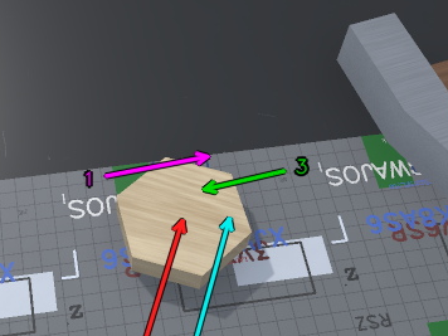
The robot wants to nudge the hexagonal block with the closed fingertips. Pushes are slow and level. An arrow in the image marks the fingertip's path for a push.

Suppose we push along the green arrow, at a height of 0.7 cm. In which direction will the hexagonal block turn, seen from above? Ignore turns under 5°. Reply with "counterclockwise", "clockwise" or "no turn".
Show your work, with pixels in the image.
The push goes from (283, 171) to (204, 189).
In the image, it goes mostly left.
The center of mass is at (182, 221).
The push's line passes above the center of mass.
Pushing left, above the center of mass, turns it counterclockwise.
Answer: counterclockwise
